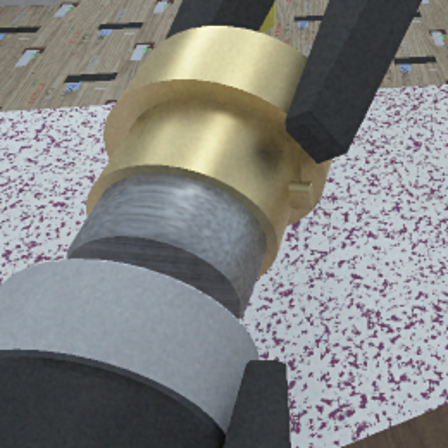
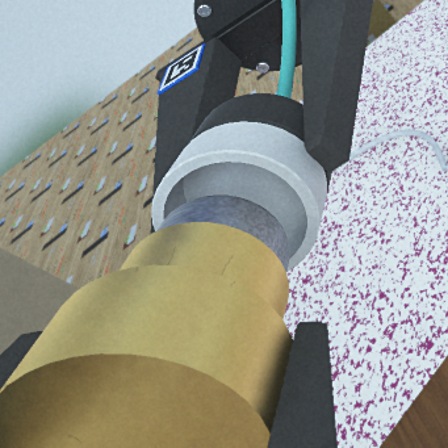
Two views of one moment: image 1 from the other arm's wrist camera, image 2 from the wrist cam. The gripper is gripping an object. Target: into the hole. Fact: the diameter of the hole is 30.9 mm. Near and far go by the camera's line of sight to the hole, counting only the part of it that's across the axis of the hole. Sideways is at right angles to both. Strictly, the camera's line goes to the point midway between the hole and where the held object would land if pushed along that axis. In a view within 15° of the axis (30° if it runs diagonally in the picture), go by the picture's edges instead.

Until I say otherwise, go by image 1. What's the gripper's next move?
It's lined up and straight, so push it straight in.
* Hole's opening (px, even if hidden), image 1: x=129, y=338
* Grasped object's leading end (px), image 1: x=153, y=291
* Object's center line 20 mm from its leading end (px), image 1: x=208, y=176
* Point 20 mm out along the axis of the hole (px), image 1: x=190, y=209
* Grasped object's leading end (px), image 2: x=225, y=246
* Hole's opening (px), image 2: x=236, y=221
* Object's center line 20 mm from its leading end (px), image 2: x=182, y=341
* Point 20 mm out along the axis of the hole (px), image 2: x=199, y=304
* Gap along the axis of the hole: 6.5 mm
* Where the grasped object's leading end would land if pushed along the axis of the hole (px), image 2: x=236, y=222
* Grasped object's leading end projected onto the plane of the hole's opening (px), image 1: x=131, y=339
